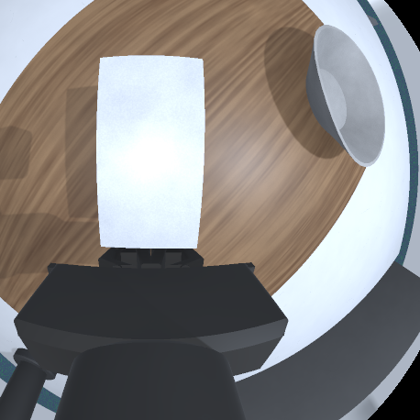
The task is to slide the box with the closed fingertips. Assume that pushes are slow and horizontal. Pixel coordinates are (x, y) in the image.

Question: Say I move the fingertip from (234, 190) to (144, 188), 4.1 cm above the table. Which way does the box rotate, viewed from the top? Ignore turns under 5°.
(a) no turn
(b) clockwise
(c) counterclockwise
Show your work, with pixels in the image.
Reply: In the image, it goes mostly left.
The center of mass is at (150, 151).
The push's line passes below the center of mass.
Pushing left, below the center of mass, turns it clockwise.
Answer: b
